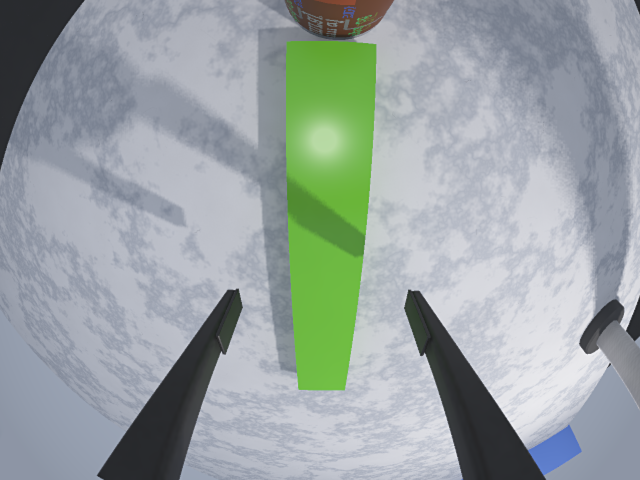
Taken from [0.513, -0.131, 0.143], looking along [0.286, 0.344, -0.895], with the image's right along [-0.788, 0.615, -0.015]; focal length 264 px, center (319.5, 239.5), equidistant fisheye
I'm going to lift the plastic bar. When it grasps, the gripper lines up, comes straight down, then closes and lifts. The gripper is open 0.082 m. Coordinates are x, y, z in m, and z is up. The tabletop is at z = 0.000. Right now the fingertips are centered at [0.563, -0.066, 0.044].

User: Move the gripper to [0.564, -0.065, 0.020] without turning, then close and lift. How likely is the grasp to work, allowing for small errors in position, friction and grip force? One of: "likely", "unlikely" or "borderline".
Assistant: unlikely

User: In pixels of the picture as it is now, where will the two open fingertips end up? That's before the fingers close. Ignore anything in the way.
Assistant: [251, 273] and [395, 274]
